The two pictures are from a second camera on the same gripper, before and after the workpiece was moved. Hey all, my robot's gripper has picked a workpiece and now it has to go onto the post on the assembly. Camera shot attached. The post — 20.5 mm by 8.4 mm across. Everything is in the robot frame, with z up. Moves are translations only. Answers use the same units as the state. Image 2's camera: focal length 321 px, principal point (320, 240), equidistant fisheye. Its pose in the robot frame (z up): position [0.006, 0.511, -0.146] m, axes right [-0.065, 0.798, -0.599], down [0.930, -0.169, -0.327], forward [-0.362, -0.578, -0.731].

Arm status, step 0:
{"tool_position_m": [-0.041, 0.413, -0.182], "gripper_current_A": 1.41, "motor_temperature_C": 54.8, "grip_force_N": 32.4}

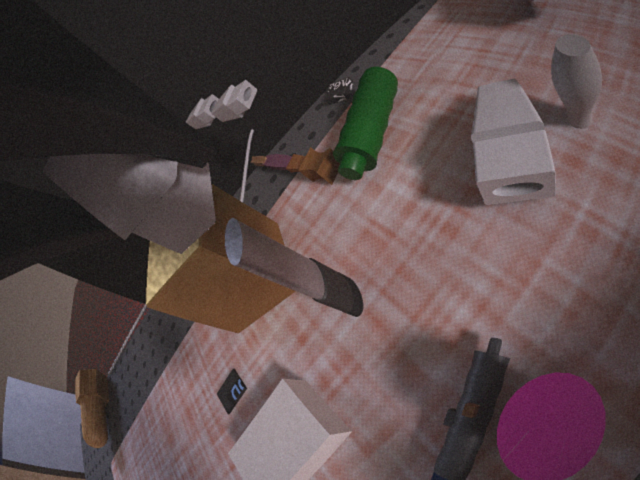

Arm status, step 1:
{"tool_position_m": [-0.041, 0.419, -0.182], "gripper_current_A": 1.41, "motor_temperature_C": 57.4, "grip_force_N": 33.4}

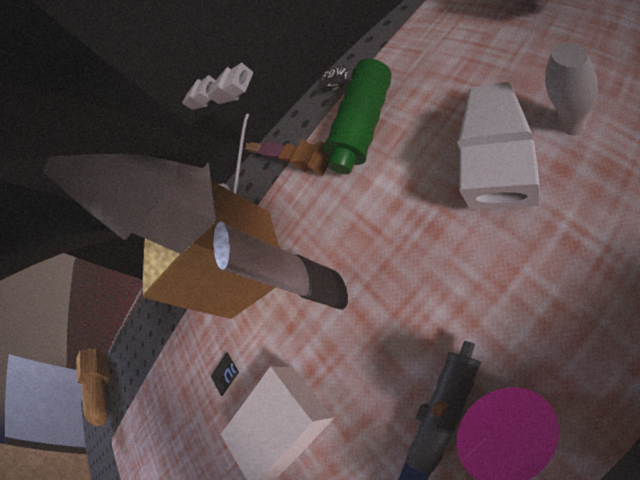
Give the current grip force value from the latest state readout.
33.4 N

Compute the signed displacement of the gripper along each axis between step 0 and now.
[0.000, 0.006, 0.000]

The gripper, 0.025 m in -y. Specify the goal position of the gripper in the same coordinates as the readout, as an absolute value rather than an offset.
[-0.041, 0.394, -0.182]

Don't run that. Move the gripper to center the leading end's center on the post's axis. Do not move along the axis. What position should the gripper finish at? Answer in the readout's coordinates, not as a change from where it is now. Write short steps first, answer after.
Now at [-0.041, 0.419, -0.182]
Move by [0.010, 0.003, 0.000]
x: -0.041 + 0.010 = -0.031
y: 0.419 + 0.003 = 0.422
z: -0.182 + 0.000 = -0.182
Final answer: [-0.031, 0.422, -0.182]
